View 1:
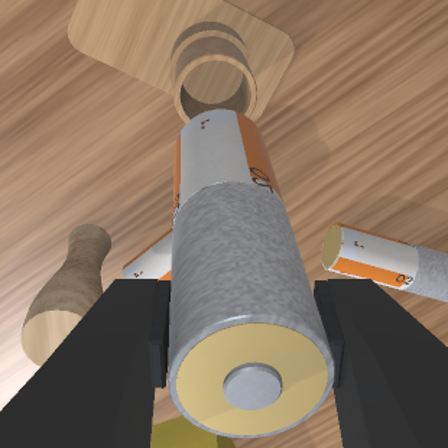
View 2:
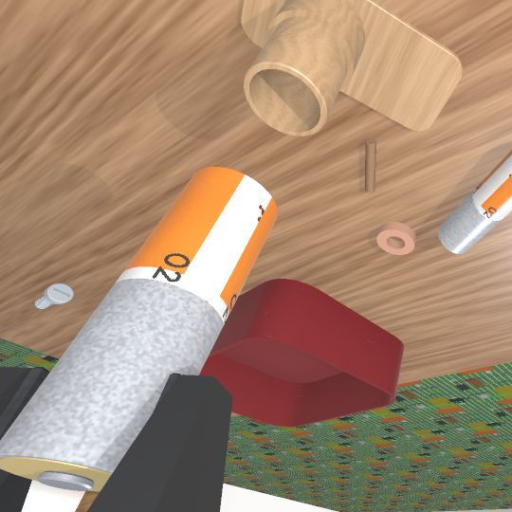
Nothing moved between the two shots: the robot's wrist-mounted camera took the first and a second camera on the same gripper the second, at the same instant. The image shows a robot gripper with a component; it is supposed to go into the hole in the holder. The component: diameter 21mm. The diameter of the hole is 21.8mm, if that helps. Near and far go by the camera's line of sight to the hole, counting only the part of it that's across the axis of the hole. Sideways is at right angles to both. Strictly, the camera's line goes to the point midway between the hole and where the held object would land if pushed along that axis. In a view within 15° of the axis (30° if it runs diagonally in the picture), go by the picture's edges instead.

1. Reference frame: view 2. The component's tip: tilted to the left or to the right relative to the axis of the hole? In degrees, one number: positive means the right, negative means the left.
2
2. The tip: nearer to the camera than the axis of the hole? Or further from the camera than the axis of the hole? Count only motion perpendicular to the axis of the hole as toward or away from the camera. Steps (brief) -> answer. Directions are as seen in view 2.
View 2: tip at (236, 199), hole at (285, 102)
View 1: tip at (220, 151), hole at (215, 95)
Let g be the gap along the axis, d the offset away from view 2's camera, and s the offset to the right in view 2
s ≈ 0.6 mm
In view 2 it looks 28.1 mm out along the axis: 0.65 g + 0.76 d = 28.1
In view 1 it looks 12.7 mm out along the axis: 0.27 g - 0.68 d - 0.68 s = 12.7
Solving: g = 44.9 mm, d = -1.4 mm
So: nearer
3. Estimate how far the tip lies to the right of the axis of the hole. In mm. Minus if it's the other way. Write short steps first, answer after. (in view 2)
Tip at (236, 199), hole at (285, 102)
Gap along the axis ≈ 45.0 mm
Pushed straight in, it lands at (288, 101)
Its miss has a component of 2.2 px to the right
Scale that way ≈ 3.66 px/mm
Offset = 2.2 / 3.66 = 0.6 mm
So: 0.6
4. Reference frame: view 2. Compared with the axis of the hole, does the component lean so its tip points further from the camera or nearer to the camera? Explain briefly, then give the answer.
If it were straight, the component would be seen about 52° from end-on
It's seen about 50° from end-on
Its back end leans 52 - 50 = 2° nearer to the camera, so its tip points further from the camera
So: further
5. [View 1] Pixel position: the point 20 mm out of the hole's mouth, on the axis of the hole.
(219, 115)
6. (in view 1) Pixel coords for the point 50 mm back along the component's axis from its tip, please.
(238, 283)
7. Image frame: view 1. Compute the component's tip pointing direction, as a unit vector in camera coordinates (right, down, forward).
[-0.05, -0.45, 0.89]
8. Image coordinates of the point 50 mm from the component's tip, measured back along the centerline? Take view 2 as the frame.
(133, 369)
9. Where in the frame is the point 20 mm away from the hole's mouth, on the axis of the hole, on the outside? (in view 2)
(264, 141)
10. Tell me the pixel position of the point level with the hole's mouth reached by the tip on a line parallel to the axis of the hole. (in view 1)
(211, 98)
